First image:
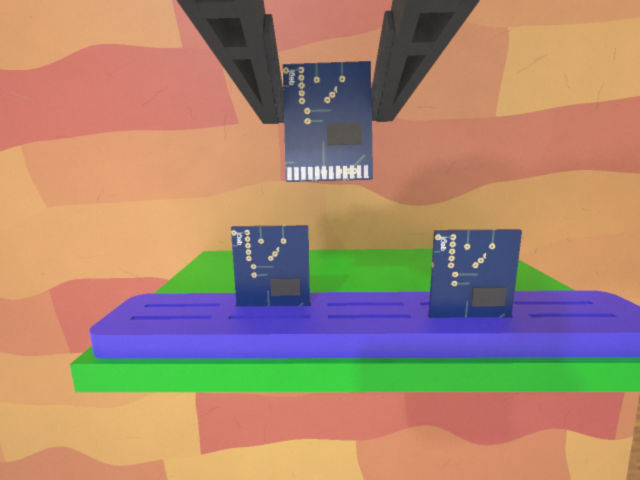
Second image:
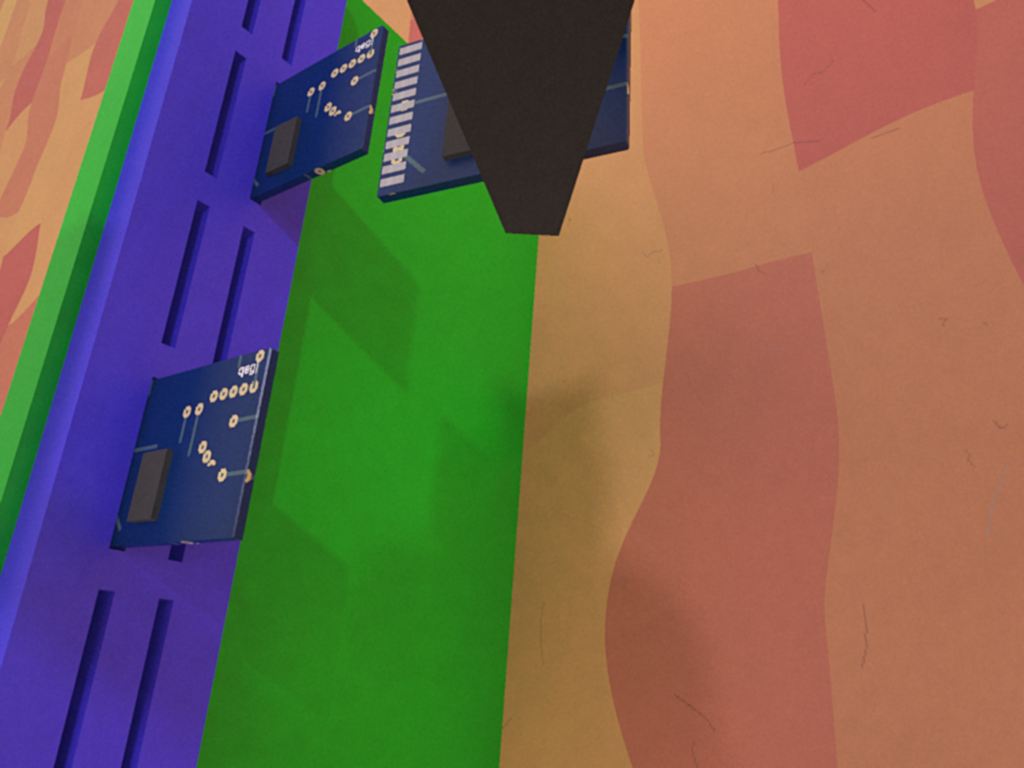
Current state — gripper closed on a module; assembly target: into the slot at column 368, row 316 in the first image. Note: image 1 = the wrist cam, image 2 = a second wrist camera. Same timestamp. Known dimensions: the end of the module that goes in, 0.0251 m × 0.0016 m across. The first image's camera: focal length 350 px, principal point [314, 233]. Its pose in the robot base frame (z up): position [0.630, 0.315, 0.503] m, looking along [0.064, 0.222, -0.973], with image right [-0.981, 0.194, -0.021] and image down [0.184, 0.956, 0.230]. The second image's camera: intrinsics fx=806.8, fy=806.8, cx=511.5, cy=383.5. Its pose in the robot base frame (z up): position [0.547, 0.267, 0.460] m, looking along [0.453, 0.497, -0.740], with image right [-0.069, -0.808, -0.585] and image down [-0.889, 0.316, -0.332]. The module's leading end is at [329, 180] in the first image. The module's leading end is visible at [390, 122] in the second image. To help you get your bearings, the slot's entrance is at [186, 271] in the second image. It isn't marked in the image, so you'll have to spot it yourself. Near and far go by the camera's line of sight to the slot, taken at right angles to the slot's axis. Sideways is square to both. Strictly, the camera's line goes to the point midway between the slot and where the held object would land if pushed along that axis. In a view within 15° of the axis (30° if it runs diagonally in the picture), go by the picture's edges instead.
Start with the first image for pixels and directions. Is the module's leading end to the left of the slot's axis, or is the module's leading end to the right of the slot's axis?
left
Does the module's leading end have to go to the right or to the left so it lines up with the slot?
right
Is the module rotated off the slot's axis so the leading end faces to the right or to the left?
right
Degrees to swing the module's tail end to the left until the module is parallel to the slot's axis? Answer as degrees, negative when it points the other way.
-2
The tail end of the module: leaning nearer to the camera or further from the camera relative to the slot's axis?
further
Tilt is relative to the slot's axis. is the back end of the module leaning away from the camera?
yes
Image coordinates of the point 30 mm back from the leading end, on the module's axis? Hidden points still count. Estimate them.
[326, 75]
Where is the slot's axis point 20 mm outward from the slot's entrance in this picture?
[370, 255]
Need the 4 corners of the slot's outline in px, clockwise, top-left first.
[327, 314], [409, 314], [411, 317], [327, 318]
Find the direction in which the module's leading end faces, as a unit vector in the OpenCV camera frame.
[0.03, 1.00, 0.03]
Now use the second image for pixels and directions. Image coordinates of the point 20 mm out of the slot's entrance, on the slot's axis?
[265, 240]
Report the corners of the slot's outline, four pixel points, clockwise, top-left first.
[197, 199], [210, 206], [175, 348], [161, 343]
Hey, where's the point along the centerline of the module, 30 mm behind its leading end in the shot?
[600, 66]
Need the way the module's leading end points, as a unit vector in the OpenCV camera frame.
[-0.91, 0.09, 0.40]
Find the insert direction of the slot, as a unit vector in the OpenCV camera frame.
[-0.81, 0.15, 0.57]
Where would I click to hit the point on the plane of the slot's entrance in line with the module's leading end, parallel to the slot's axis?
[205, 208]
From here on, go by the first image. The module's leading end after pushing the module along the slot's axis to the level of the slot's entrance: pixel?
[330, 315]
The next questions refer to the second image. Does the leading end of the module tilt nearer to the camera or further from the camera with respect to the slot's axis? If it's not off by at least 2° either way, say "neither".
nearer
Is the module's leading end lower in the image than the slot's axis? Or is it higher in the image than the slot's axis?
higher
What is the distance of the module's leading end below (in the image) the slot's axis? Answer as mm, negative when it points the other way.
-7.8
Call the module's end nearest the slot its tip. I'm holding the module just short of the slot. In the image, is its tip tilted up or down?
Up
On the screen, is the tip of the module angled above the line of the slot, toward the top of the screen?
Yes
